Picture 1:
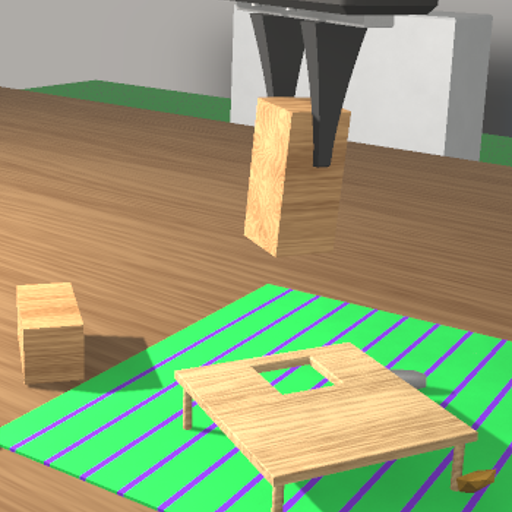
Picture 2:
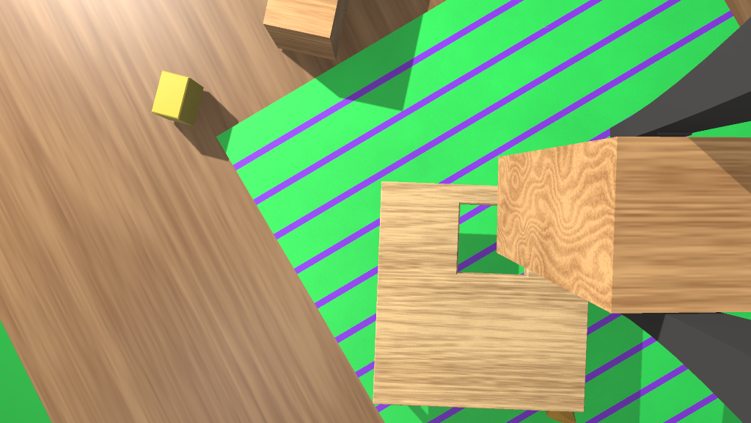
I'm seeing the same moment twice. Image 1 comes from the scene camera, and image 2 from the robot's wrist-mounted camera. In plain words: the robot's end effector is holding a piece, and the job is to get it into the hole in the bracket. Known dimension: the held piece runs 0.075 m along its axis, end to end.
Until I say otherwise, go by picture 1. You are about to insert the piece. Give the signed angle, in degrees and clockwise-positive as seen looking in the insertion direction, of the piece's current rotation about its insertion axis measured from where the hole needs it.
-2°
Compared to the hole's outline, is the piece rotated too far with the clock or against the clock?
against
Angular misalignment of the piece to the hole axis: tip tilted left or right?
left
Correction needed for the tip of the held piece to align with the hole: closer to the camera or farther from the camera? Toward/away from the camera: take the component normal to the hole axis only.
closer
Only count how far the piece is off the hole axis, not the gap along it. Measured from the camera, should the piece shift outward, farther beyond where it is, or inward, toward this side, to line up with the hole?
Inward
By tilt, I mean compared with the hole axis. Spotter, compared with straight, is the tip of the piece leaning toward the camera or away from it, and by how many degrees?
Away from the camera, 2°
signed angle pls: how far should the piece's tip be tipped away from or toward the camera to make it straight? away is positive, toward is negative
-2°
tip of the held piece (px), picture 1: [287, 243]
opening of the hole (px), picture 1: [296, 374]
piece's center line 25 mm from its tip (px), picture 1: [293, 198]
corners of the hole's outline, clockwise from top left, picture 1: [252, 366], [309, 356], [343, 382], [283, 393]
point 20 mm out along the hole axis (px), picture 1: [298, 339]
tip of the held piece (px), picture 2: [544, 205]
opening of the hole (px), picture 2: [493, 240]
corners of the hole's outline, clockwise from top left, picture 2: [460, 204], [529, 206], [526, 275], [457, 273]
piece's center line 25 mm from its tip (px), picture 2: [578, 209]
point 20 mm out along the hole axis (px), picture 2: [504, 242]
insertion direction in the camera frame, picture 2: [0.00, 0.00, 1.00]
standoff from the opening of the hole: 67.2 mm
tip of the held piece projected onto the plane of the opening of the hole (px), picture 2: [495, 206]
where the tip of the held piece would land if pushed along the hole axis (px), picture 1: [282, 361]
